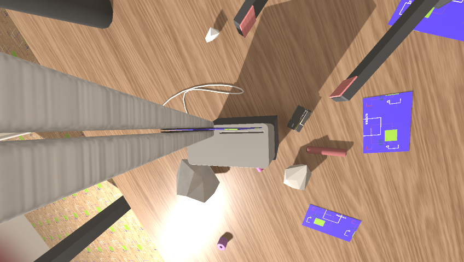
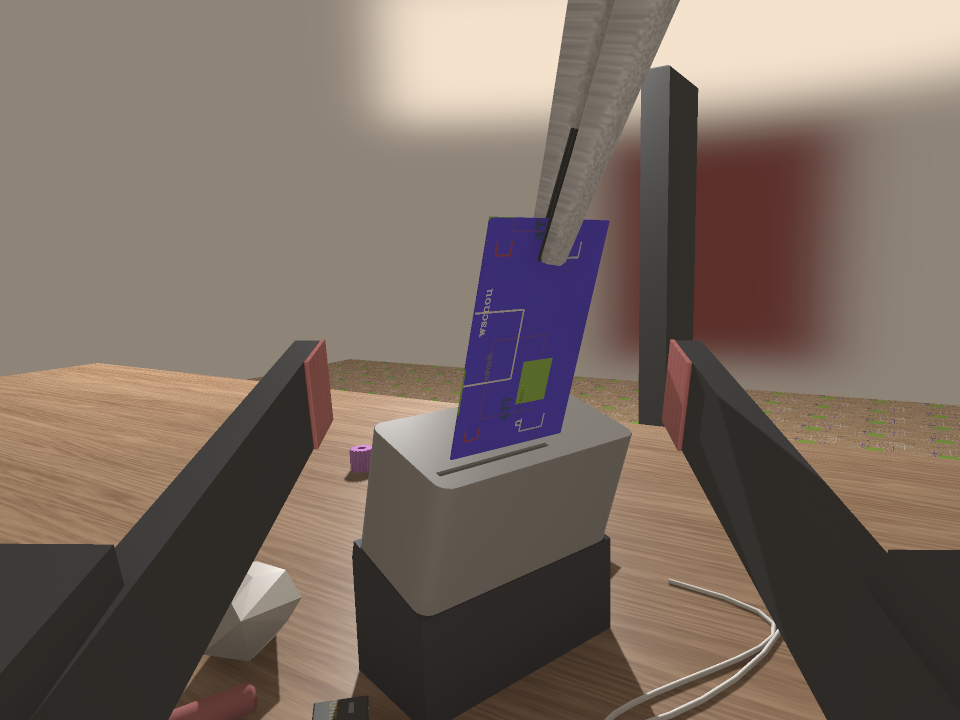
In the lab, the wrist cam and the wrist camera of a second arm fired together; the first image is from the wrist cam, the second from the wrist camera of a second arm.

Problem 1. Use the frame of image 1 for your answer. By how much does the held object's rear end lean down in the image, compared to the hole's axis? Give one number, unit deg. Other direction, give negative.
0.0
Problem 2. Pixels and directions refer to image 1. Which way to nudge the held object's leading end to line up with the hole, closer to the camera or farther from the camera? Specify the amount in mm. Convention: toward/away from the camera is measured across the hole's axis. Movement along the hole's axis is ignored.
1 mm farther
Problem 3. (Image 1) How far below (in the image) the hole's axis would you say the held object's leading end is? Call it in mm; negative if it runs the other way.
-6
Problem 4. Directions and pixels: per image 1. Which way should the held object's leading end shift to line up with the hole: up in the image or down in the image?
down
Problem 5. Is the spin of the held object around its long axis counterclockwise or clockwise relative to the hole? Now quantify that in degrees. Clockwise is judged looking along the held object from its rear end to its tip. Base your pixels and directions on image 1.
1.2° clockwise
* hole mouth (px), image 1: [240, 132]
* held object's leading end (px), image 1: [238, 127]
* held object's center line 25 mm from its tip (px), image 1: [230, 128]
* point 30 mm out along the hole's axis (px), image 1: [232, 133]
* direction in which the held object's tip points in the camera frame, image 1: [0.34, -0.03, 0.94]
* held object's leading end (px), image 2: [508, 445]
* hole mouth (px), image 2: [496, 458]
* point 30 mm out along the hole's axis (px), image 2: [509, 389]
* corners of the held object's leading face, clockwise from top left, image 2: [452, 458], [556, 432], [558, 433], [454, 459]
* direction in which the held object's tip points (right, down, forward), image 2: [-0.16, 0.92, 0.37]
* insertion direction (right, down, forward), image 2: [-0.16, 0.92, 0.37]
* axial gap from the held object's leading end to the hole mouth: 9 mm
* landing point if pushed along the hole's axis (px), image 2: [504, 465]
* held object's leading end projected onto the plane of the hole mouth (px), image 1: [240, 127]
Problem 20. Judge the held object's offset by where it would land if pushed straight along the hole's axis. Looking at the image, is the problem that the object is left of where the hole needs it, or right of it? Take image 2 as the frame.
It's right of it.
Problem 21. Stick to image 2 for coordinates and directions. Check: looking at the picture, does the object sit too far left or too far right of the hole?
Too far right
